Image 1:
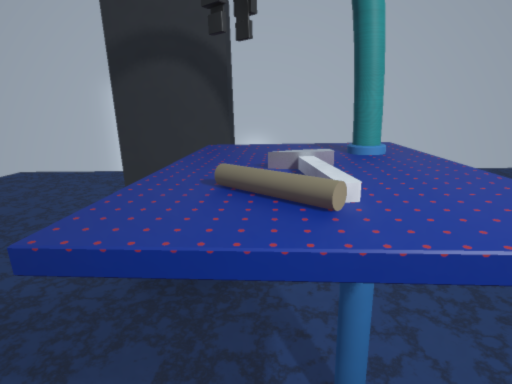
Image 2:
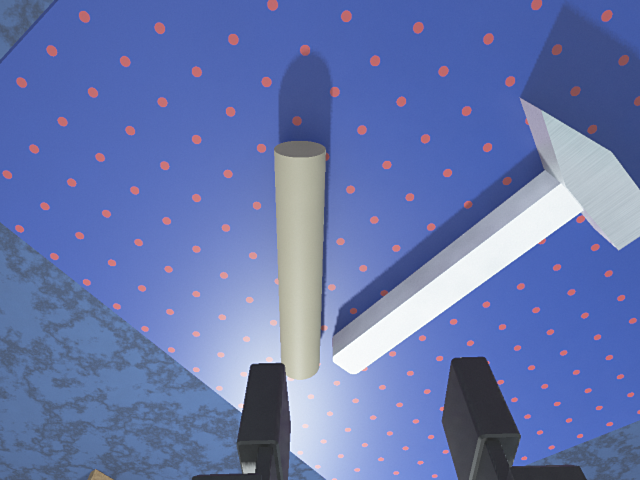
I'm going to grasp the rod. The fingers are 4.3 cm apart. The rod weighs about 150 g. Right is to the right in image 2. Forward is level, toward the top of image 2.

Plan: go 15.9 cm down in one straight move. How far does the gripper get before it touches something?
All the way
